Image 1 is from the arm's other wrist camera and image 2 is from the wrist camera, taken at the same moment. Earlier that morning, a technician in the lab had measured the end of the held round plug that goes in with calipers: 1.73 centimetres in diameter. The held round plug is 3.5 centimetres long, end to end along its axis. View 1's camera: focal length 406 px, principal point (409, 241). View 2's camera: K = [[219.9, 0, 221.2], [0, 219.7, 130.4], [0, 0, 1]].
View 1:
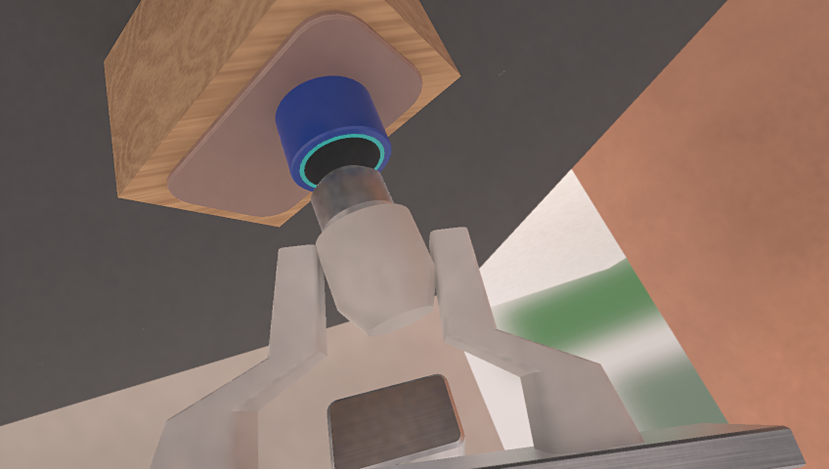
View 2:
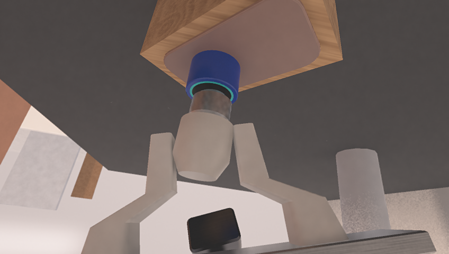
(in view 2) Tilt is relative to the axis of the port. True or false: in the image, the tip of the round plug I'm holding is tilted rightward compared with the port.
True

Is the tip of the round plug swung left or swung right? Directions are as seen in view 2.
It's swung right.

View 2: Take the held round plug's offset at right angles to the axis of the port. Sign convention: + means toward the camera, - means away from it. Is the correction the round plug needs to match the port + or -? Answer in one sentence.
The correction is -.

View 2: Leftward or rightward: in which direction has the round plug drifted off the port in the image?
Rightward

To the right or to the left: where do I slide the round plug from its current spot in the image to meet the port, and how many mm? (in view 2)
To the left, 0.8 mm
